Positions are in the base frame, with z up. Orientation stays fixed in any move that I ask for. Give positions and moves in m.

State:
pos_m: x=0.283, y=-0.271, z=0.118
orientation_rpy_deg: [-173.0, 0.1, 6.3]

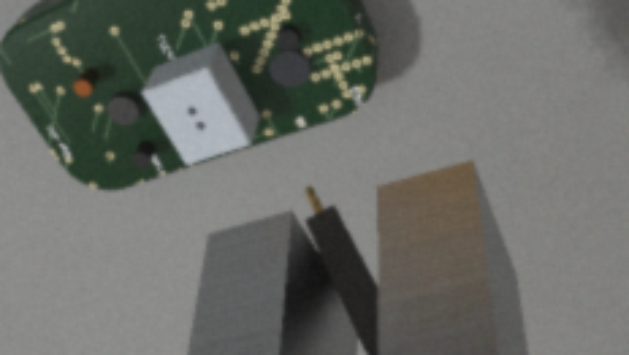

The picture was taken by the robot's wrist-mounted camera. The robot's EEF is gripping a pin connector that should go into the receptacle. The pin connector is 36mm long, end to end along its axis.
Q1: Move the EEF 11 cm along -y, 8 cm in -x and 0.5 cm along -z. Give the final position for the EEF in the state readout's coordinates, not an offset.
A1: x=0.203, y=-0.381, z=0.113
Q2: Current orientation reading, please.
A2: [-173.0, 0.1, 6.3]
